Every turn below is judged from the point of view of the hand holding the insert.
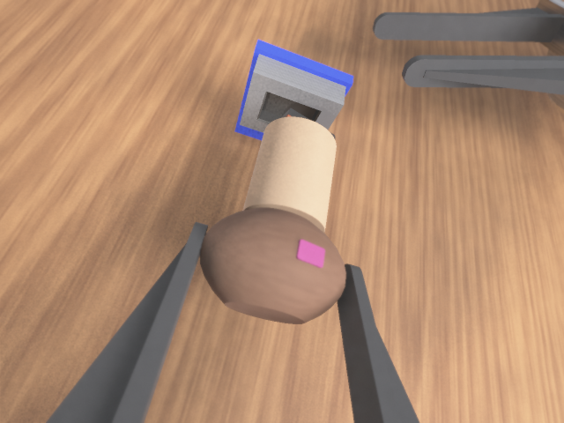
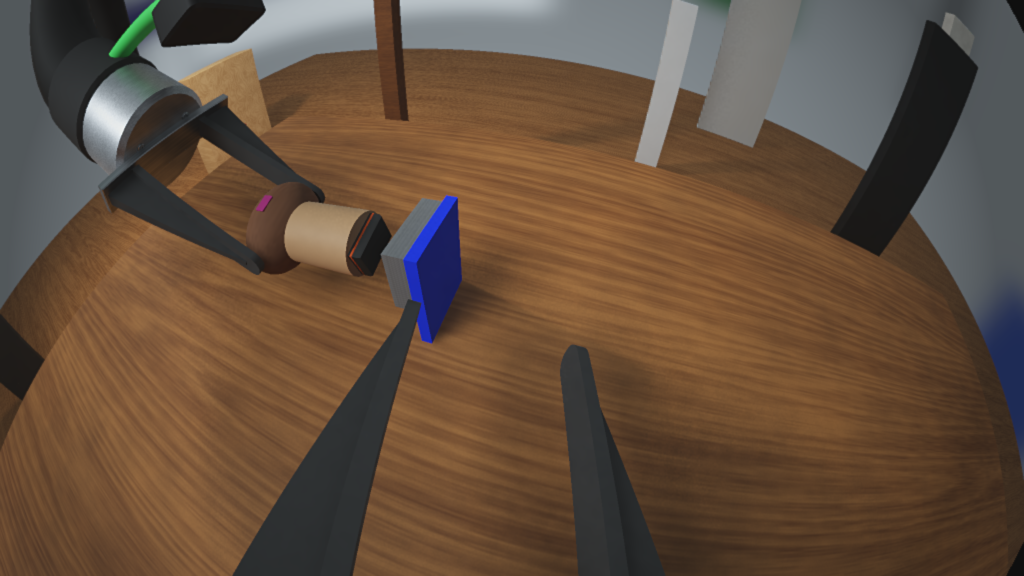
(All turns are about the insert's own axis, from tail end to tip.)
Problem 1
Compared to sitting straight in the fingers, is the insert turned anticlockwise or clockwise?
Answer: clockwise
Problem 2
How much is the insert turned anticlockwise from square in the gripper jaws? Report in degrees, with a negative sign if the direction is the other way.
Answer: -16
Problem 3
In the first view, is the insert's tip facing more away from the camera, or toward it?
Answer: away
